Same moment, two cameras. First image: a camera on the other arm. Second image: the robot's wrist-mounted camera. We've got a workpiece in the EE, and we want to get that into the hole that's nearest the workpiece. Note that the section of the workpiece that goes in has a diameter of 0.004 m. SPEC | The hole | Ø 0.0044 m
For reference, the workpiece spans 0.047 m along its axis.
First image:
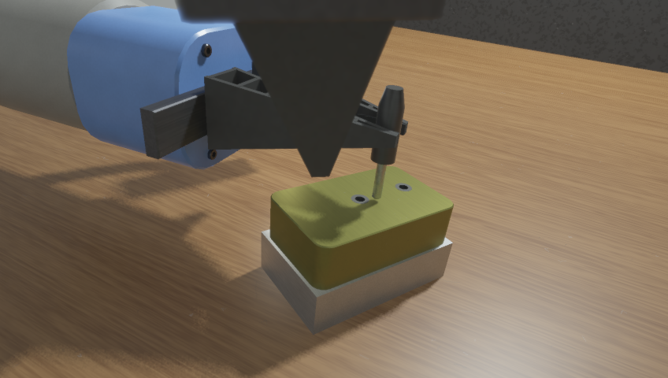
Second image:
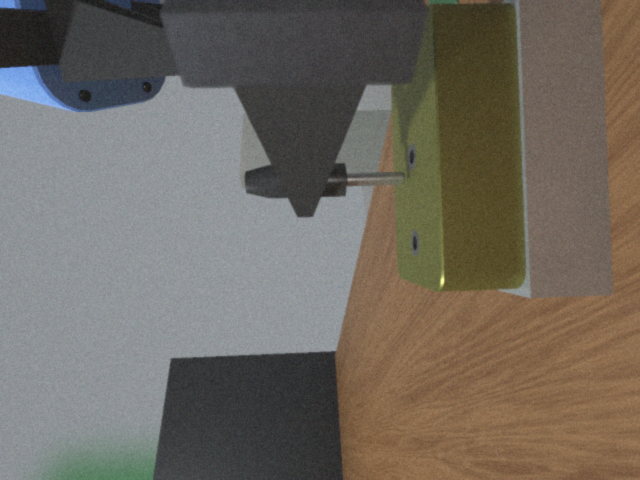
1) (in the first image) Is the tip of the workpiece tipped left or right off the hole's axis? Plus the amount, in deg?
0.0 deg

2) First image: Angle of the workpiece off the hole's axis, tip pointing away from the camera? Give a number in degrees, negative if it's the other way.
0.0

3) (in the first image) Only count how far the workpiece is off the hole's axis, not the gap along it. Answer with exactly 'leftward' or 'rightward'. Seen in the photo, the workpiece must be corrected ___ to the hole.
leftward

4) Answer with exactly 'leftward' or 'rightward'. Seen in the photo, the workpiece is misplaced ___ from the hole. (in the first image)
rightward

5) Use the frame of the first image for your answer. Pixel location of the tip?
[376, 197]

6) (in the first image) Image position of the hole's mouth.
[359, 199]

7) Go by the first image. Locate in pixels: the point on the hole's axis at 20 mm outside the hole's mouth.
[366, 156]

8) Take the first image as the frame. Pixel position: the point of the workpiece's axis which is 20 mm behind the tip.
[383, 155]

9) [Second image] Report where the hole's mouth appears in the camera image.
[411, 156]

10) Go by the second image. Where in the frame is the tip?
[403, 178]

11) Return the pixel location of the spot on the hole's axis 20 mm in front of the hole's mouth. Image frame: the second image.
[343, 158]

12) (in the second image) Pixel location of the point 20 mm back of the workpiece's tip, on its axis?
[338, 179]

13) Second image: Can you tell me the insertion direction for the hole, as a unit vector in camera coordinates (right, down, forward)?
[1.00, -0.03, 0.04]

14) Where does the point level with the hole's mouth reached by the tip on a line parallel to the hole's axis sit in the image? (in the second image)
[408, 178]

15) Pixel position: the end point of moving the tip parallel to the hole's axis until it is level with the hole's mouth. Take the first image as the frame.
[375, 200]
